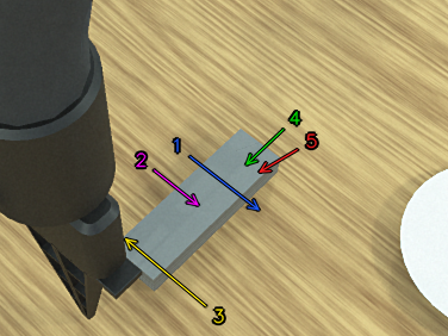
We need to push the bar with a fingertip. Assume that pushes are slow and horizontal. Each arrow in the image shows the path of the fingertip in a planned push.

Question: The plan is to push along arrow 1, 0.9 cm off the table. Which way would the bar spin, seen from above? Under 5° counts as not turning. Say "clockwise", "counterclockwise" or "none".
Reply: clockwise
